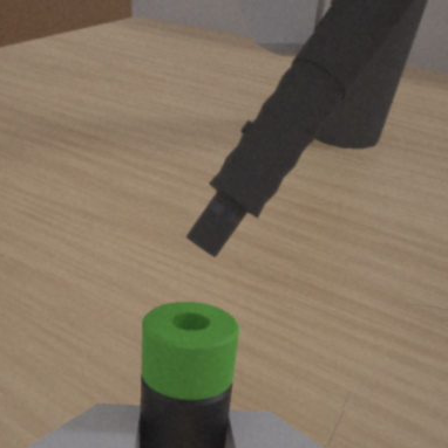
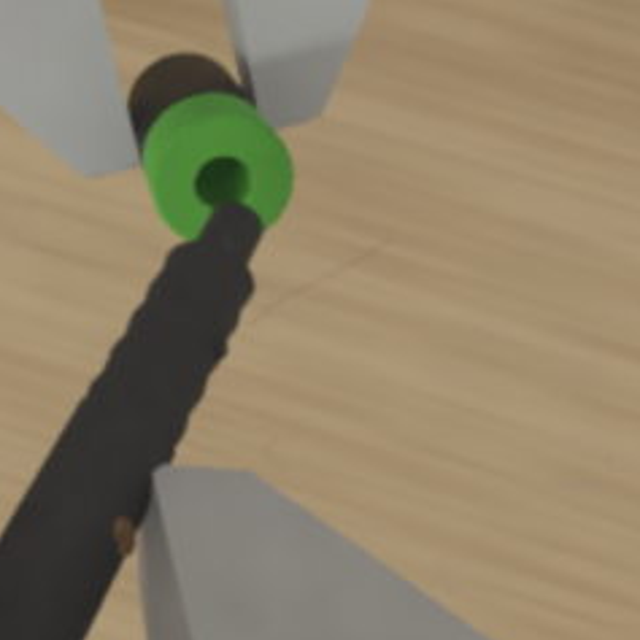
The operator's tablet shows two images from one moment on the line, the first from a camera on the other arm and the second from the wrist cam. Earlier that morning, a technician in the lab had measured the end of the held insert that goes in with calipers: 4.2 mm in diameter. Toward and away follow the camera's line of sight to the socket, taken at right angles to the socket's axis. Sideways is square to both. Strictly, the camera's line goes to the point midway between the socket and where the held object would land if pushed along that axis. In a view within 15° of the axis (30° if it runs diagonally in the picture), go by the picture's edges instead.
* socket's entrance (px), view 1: [190, 320]
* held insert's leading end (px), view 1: [200, 247]
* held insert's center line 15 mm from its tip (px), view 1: [281, 132]
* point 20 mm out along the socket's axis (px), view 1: [202, 151]
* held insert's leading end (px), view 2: [237, 222]
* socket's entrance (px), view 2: [223, 183]
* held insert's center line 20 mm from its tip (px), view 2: [134, 414]
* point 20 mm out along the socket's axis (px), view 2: [274, 281]
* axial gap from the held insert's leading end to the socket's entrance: 9.6 mm
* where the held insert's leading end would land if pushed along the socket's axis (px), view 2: [216, 181]
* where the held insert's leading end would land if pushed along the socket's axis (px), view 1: [194, 322]
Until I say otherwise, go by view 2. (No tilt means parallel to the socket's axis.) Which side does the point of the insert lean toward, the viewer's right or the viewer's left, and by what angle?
The viewer's right, 34°
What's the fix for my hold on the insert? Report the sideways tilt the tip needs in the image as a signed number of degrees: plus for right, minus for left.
-34°
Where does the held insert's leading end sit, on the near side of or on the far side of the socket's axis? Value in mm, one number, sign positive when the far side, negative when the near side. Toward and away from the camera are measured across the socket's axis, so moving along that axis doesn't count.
-0.5
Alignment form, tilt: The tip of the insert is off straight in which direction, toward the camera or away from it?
The tip is off straight by 5° toward the camera.
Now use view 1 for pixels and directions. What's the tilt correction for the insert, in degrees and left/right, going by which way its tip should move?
31° right
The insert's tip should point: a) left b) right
b
